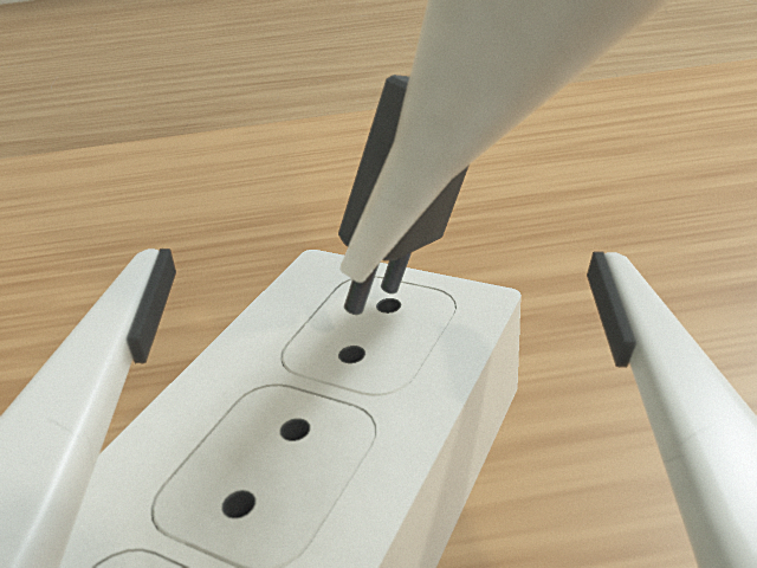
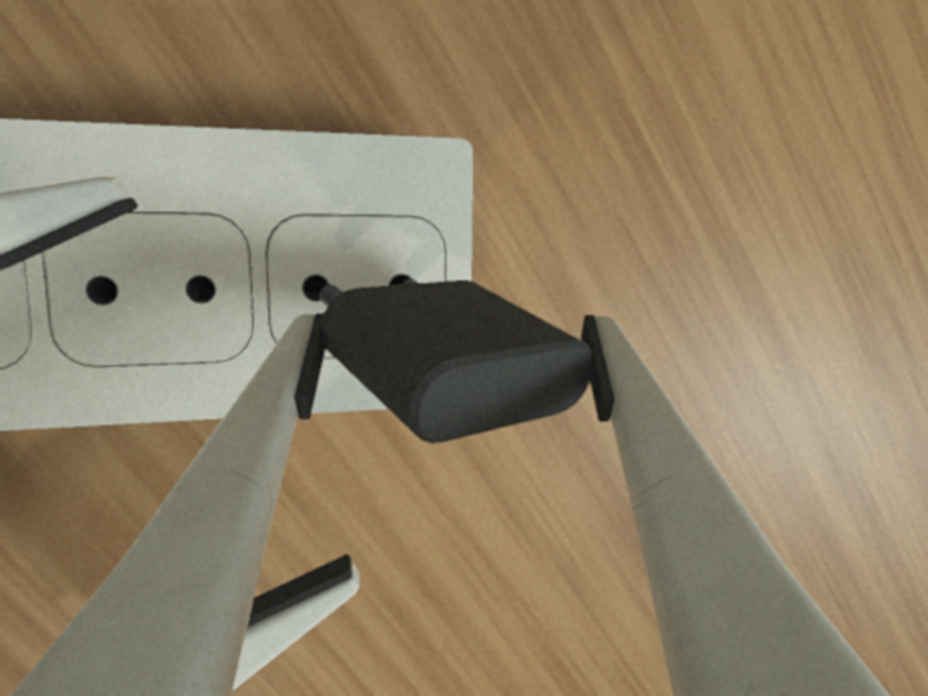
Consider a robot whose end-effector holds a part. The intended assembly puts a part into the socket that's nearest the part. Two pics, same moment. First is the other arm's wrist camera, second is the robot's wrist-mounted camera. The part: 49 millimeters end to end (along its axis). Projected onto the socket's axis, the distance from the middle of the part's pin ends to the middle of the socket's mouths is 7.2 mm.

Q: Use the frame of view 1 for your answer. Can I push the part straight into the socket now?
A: Not yet. Tilt the part's rear end 24° left and 11° to the near side, pivoting on its leading end. Move the part 1 mm left and 1 mm to the near side. Then push it straight in.
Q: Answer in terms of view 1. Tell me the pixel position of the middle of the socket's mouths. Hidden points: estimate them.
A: (371, 328)
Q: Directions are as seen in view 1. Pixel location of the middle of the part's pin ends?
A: (371, 300)
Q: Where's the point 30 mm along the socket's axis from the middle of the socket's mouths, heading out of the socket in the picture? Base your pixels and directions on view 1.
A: (357, 215)
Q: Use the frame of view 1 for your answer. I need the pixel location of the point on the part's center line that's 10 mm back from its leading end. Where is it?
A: (384, 261)
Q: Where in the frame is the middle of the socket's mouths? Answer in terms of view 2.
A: (359, 287)
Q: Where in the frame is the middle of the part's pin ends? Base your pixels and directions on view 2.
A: (370, 290)
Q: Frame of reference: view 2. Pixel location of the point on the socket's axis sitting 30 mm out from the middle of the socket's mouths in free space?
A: (375, 301)
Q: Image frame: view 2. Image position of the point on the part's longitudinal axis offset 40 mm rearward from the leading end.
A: (479, 368)
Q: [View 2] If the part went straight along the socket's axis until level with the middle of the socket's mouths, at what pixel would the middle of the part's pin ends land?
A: (366, 287)
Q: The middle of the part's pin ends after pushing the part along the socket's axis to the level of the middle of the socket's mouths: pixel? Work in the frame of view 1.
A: (374, 325)
